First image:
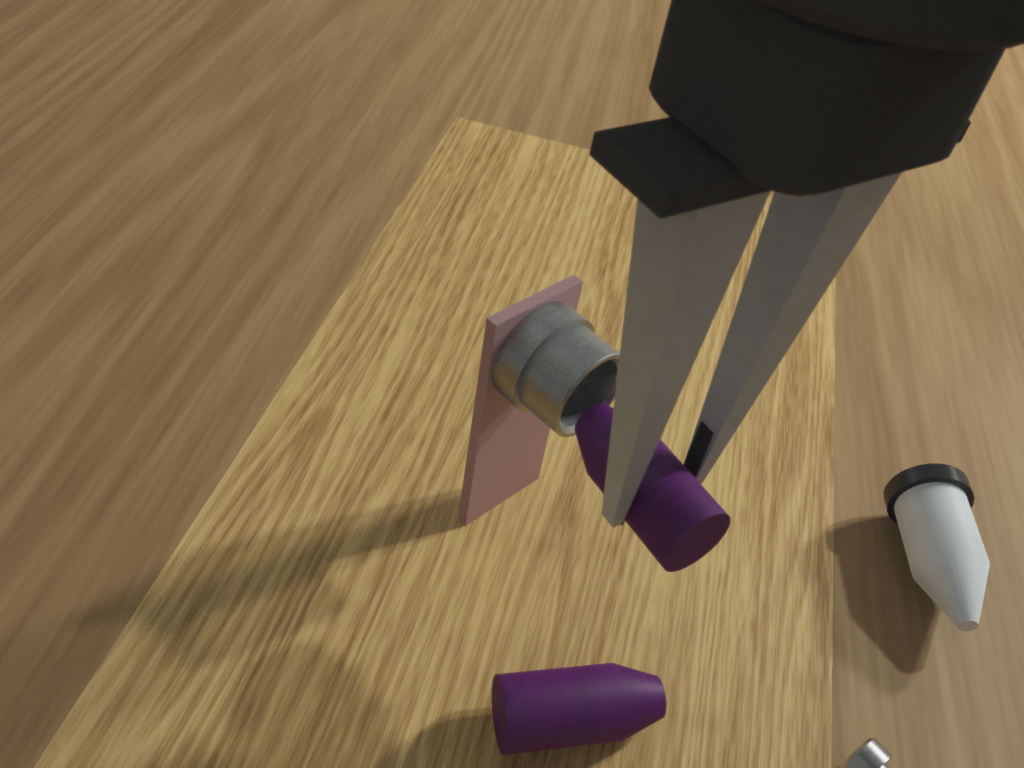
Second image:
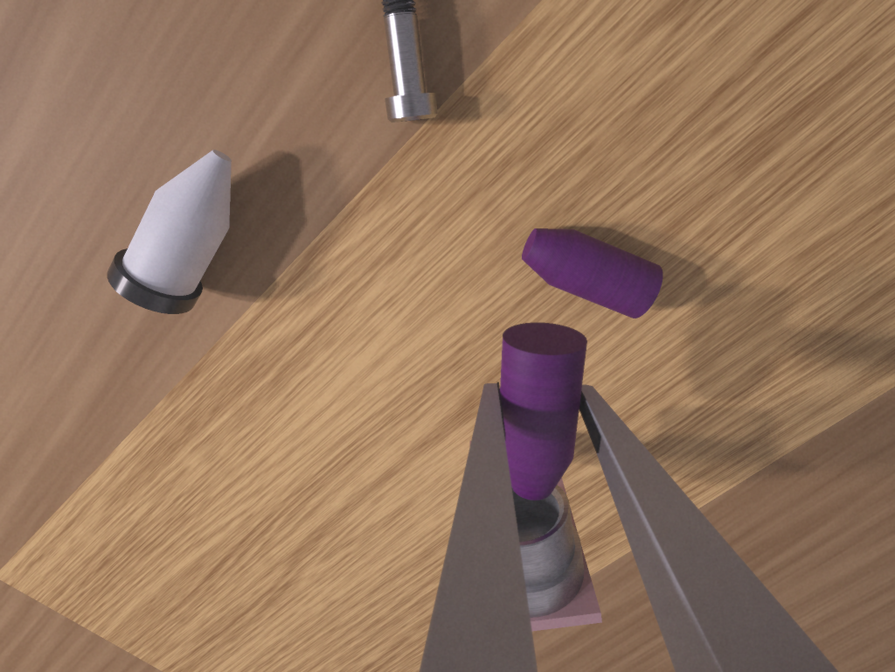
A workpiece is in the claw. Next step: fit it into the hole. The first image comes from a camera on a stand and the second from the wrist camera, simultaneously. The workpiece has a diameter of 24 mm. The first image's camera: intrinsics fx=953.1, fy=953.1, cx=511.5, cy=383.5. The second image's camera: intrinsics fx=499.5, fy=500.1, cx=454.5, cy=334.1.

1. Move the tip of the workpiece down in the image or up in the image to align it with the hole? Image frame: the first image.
up

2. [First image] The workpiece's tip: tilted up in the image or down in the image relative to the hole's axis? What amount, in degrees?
9° up

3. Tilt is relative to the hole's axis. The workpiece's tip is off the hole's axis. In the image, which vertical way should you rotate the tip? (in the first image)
Down

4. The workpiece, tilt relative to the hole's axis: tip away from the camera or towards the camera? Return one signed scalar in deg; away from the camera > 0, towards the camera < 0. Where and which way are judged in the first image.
+7

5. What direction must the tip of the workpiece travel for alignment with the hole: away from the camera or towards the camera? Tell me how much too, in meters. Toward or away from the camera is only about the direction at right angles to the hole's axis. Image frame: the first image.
0.002 m away

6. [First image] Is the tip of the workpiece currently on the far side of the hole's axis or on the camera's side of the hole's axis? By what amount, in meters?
0.002 m to the camera's side
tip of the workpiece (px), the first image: x=592, y=419
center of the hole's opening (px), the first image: x=592, y=396
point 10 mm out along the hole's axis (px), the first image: x=615, y=414
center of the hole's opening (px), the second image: x=518, y=507
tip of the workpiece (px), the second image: x=532, y=486
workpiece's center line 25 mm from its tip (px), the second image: x=537, y=420
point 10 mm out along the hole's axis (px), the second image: x=514, y=483
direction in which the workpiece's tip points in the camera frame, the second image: [-0.01, 0.92, 0.38]
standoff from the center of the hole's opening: 0.006 m
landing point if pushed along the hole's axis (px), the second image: x=534, y=499
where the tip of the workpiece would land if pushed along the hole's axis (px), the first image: x=579, y=409

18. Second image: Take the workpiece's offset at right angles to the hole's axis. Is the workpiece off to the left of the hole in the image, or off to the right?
It's off to the right.

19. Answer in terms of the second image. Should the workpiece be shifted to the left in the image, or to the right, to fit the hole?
It should be shifted to the left.
